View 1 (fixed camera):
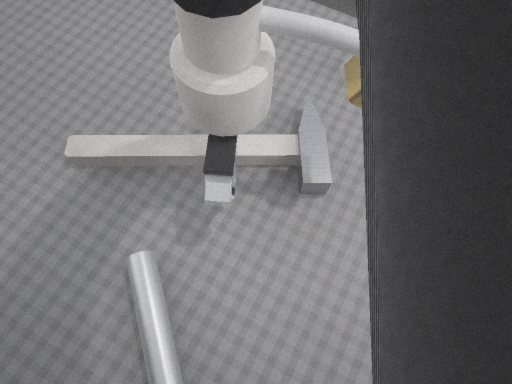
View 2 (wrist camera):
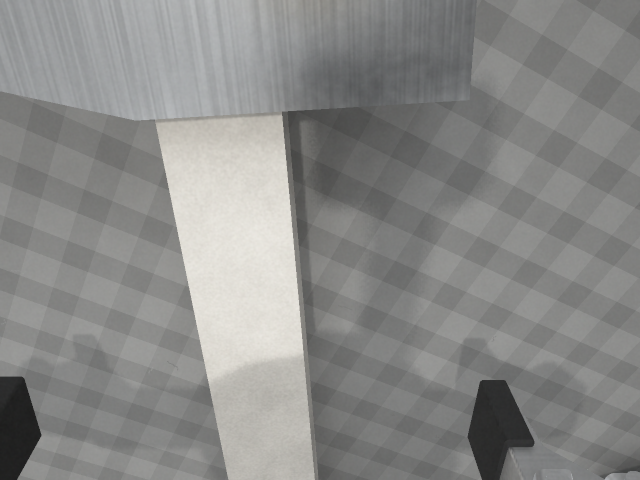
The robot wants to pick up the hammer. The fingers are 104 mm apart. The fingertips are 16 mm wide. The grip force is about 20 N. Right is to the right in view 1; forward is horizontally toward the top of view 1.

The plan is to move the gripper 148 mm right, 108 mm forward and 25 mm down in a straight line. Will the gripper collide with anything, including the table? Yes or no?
Yes
